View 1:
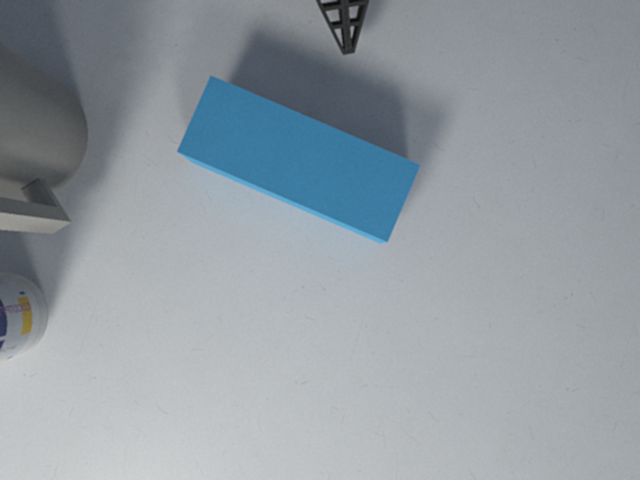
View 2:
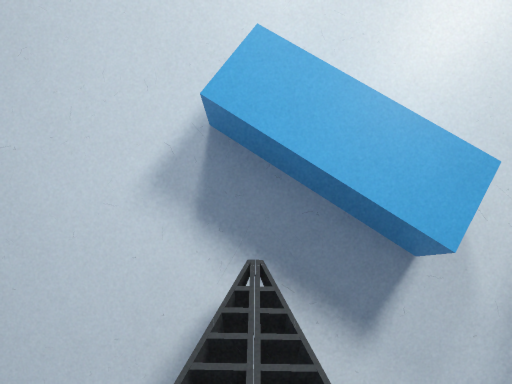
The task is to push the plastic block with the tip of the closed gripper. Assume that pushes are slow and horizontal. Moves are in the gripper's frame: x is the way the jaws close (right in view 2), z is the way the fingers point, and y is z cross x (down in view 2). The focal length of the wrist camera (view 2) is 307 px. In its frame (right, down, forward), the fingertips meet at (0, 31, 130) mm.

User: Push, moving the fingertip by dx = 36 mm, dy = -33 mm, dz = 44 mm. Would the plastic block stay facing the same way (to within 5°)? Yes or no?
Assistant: Yes

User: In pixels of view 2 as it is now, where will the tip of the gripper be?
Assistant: (333, 147)

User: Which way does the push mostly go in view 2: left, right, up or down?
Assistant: up

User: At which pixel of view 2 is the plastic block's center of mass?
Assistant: (337, 140)

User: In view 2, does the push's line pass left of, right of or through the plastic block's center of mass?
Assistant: Through it
